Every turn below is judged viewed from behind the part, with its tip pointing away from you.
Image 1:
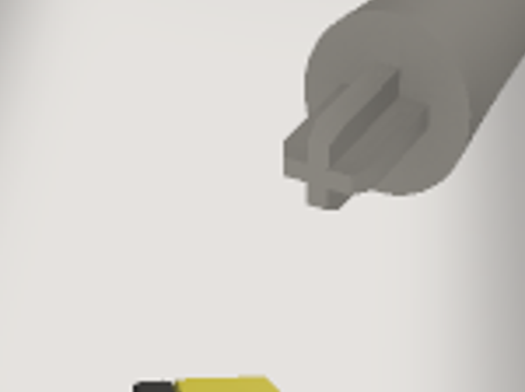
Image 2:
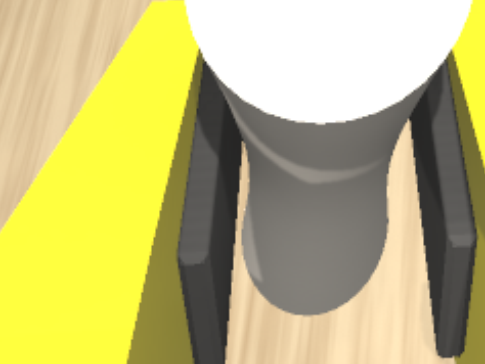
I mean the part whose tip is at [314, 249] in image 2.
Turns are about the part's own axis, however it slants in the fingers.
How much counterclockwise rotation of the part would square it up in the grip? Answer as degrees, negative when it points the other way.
14

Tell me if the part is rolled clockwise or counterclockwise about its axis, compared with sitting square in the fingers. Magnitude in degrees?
14° clockwise

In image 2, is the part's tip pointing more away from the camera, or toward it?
Away
